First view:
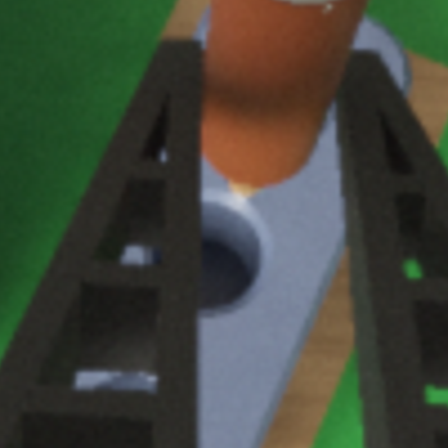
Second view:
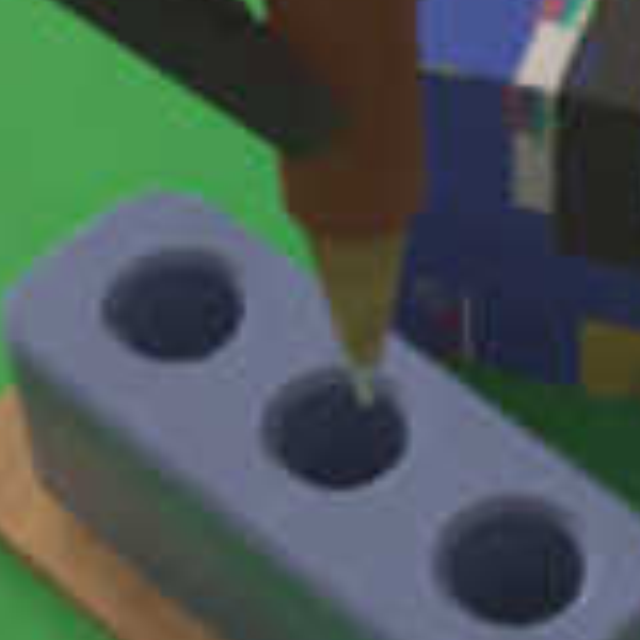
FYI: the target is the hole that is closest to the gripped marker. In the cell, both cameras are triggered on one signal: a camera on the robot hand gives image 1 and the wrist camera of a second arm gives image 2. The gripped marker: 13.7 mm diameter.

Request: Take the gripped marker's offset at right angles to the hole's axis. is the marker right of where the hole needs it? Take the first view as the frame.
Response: yes
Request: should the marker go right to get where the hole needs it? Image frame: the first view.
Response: no
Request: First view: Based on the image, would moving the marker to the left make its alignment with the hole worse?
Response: No
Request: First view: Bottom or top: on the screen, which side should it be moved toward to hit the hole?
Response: bottom
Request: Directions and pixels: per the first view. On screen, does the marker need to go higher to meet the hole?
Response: No
